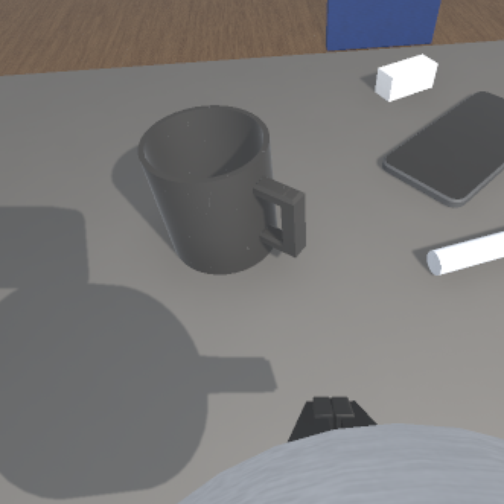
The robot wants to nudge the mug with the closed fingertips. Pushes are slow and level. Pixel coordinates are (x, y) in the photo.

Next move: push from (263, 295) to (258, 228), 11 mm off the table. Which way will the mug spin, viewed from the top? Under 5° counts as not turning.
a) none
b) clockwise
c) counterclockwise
c
